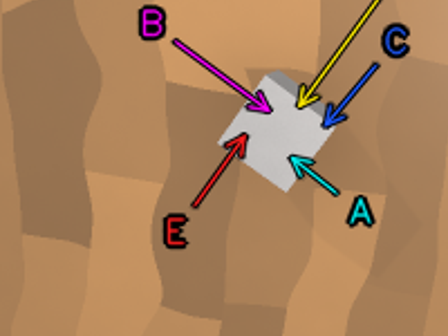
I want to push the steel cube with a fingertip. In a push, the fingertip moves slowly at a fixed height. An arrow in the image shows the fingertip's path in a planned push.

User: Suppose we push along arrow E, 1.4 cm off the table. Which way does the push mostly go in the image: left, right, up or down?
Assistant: up

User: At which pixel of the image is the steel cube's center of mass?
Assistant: [282, 128]

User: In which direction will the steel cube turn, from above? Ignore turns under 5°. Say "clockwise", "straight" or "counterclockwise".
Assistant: clockwise
